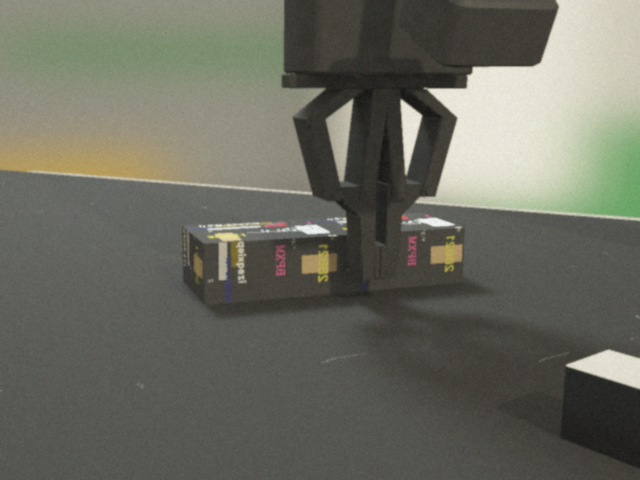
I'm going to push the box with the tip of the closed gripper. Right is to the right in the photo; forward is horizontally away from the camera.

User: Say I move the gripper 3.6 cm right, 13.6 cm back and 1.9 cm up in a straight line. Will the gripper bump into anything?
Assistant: No
